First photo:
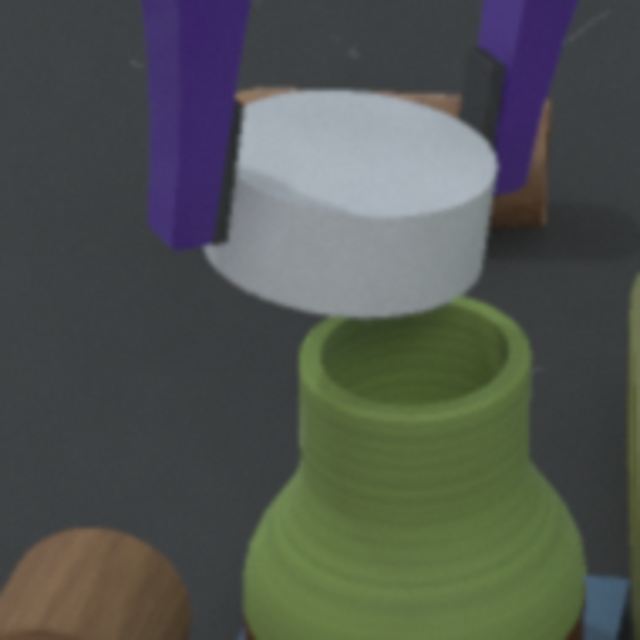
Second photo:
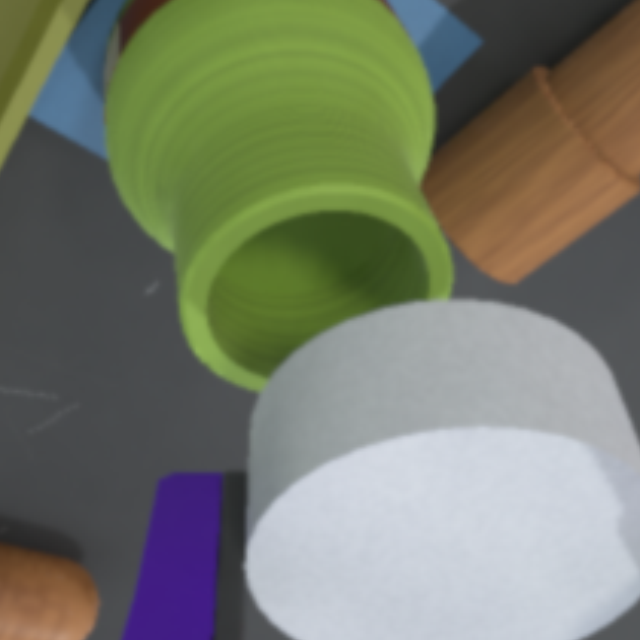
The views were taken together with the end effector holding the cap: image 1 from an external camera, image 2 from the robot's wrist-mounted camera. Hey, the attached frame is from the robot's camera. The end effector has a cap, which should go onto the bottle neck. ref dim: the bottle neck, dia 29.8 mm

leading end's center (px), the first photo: (343, 251)
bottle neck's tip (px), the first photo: (415, 352)
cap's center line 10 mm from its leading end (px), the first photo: (352, 181)
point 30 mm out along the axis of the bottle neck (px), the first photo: (414, 153)
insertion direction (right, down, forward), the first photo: [-0.07, 0.91, 0.41]
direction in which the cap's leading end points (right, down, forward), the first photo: [-0.18, 0.93, 0.32]
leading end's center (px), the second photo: (432, 433)
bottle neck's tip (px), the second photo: (319, 302)
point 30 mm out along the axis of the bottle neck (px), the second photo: (388, 547)
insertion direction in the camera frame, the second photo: [-0.17, -0.58, 0.79]
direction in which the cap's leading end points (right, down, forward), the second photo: [-0.02, -0.60, 0.80]
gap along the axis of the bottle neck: 1.61 cm
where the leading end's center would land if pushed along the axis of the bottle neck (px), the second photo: (391, 321)
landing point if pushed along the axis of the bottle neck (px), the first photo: (344, 356)

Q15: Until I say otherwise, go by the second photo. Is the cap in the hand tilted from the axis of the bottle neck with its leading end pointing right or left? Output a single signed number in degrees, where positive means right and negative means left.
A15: 8

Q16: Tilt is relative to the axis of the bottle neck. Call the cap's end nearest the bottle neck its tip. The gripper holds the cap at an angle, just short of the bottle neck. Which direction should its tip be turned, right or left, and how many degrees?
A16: Left, 8 degrees

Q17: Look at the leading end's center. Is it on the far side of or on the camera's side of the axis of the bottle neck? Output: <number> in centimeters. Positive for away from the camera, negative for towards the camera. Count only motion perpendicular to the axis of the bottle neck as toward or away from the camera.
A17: 0.60
